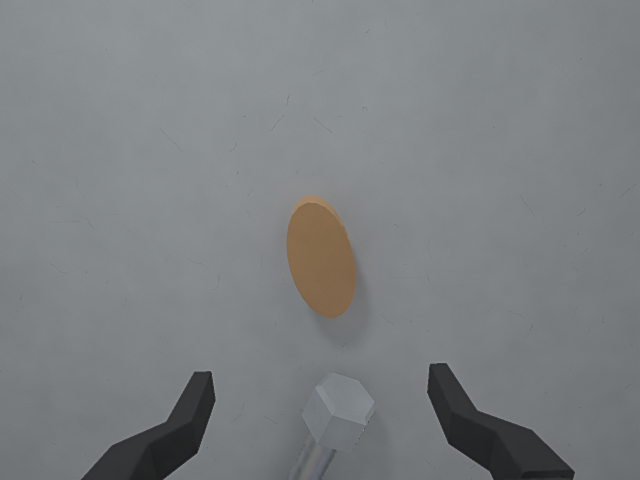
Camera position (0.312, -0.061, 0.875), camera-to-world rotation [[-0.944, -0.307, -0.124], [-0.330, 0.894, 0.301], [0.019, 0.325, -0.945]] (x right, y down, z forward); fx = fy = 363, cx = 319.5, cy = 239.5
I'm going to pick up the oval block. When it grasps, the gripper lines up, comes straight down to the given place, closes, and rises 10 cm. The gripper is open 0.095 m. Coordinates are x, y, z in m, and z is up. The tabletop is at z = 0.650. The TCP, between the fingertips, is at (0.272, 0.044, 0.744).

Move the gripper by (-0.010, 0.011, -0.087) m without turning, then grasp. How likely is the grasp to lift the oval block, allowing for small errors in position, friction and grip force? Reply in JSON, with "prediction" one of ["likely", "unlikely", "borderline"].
{"prediction": "unlikely"}

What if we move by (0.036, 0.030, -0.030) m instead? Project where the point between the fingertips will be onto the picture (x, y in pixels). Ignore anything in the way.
(238, 369)

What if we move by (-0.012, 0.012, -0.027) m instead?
(335, 370)

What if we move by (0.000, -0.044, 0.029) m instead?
(367, 341)

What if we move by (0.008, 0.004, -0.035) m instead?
(302, 338)
